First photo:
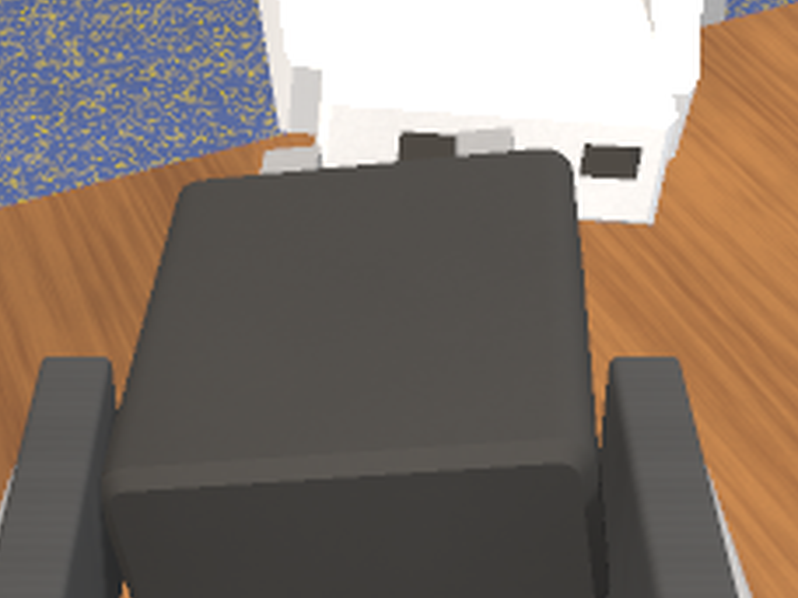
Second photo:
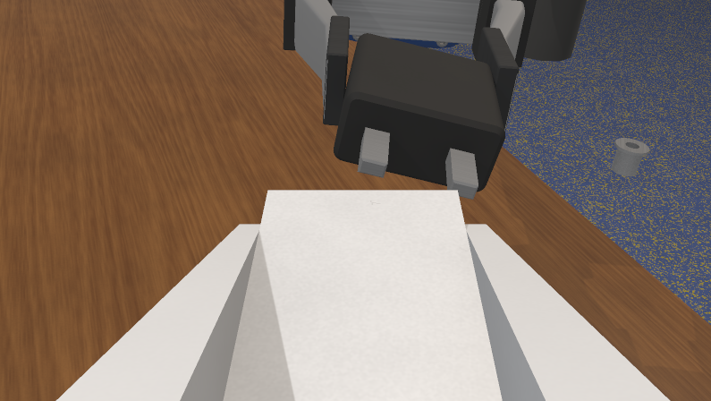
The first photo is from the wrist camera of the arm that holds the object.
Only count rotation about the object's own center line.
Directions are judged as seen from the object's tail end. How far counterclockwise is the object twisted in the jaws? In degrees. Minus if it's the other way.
9

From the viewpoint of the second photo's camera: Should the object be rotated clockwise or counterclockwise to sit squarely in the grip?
Counterclockwise

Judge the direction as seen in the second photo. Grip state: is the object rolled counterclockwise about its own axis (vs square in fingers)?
No
